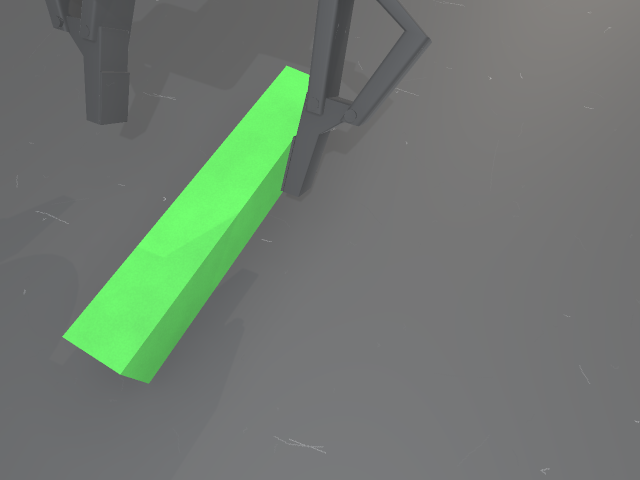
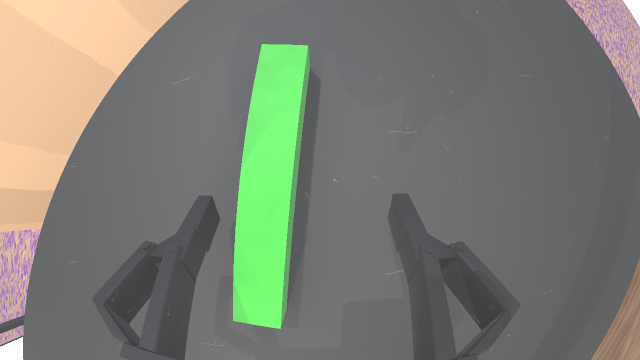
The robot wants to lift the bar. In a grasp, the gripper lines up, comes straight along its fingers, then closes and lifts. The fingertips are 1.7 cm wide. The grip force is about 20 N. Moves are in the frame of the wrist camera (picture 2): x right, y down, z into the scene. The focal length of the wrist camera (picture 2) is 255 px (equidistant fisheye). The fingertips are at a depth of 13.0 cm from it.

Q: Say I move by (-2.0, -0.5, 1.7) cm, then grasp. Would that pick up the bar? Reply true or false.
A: true
